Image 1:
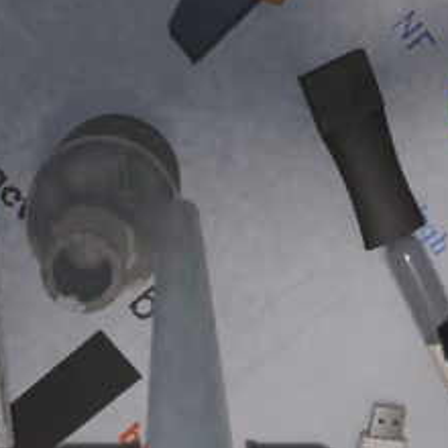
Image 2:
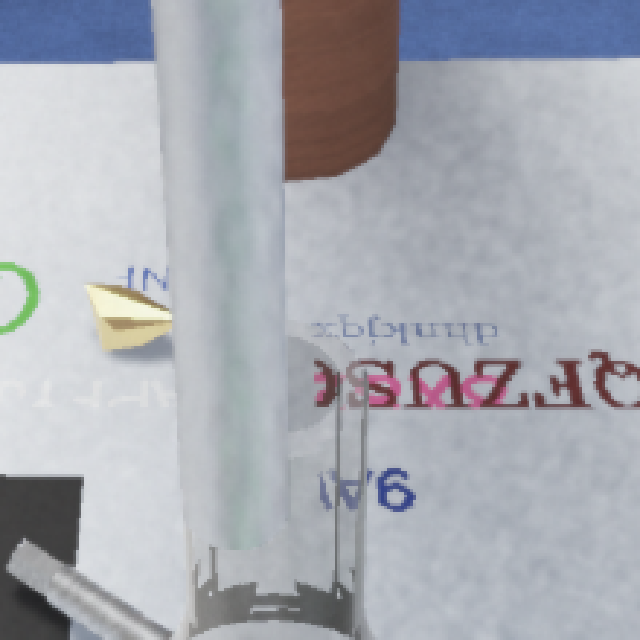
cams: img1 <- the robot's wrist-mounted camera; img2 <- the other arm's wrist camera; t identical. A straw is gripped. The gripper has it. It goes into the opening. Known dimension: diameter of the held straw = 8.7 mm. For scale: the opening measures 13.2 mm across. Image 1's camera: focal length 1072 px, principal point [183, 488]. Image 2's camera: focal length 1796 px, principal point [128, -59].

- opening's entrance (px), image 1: [82, 272]
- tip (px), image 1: [179, 219]
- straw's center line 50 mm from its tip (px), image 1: [181, 275]
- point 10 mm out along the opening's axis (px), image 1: [78, 282]
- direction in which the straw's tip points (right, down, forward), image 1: [-0.01, -0.41, 0.91]
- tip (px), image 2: [235, 507]
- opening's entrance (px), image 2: [272, 382]
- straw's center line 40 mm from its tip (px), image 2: [220, 111]
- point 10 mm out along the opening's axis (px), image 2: [272, 304]
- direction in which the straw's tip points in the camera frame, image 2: [0.06, 0.86, 0.51]
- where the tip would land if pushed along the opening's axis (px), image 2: [237, 596]
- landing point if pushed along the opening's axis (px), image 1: [179, 210]

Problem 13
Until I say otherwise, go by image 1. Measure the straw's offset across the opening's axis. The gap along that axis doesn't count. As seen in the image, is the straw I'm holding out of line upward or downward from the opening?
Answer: upward

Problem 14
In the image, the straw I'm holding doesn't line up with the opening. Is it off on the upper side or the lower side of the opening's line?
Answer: upper

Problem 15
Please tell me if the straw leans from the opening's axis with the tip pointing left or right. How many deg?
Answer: left, 0.3 degrees

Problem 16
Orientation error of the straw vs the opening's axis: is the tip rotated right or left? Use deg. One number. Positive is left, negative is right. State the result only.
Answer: 0.3

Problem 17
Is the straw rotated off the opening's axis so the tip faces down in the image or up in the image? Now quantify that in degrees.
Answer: up, 0.5 degrees

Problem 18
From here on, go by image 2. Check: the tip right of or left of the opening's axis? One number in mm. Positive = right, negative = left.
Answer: -3.4

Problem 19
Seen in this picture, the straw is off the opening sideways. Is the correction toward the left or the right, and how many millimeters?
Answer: Toward the right, 3.4 mm
